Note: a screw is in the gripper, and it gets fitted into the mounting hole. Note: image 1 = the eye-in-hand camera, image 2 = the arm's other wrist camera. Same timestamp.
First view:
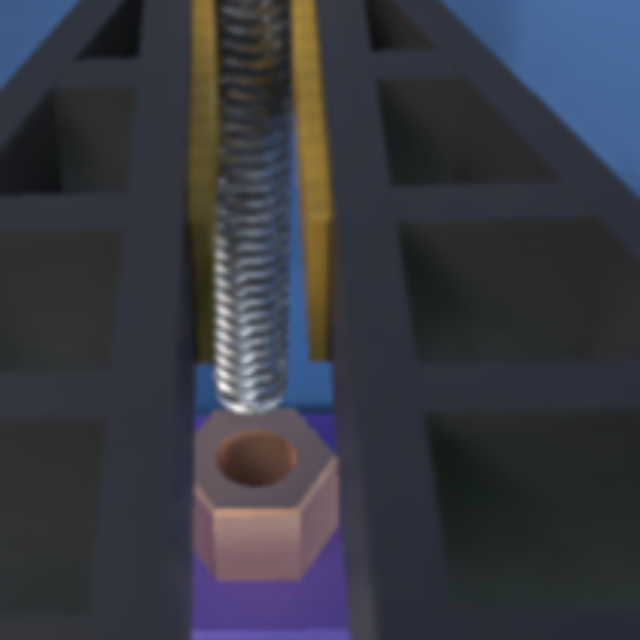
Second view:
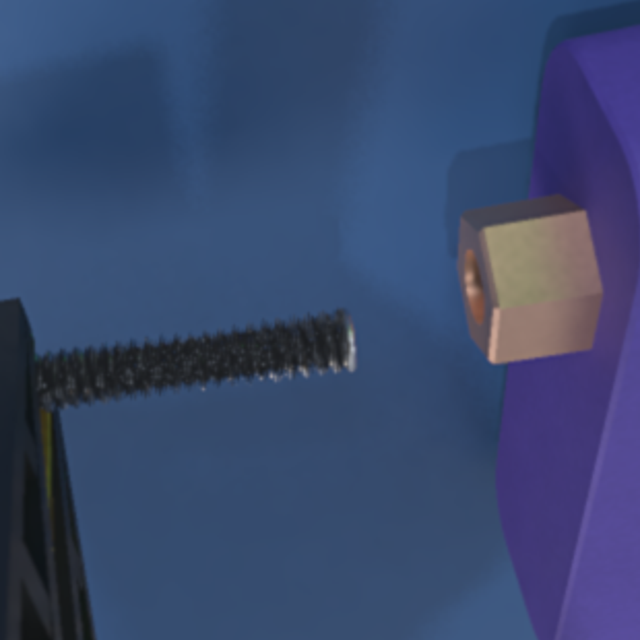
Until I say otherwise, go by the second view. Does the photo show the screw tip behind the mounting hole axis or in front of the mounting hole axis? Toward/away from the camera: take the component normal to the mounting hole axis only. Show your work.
The second view: tip at (351, 338), mounting hole at (474, 287)
The first view: tip at (250, 390), mounting hole at (255, 457)
Let g be the gap along the axis, d the offset away from the second view's camera, and s the offset downward in the second view
s ≈ 2.8 mm
In the second view it looks 10.6 mm out along the axis: 0.98 g + 0.19 d = 10.6
In the first view it looks -0.2 mm across the axis (right is positive): -0.74 d - 0.67 s = -0.2
Solving: g = 11.3 mm, d = -2.3 mm
So: in front
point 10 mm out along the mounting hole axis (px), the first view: (252, 371)
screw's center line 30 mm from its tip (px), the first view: (250, 72)
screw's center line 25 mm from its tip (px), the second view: (75, 377)
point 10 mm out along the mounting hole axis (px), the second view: (358, 306)
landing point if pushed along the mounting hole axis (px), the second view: (484, 317)
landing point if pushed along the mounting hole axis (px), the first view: (253, 488)
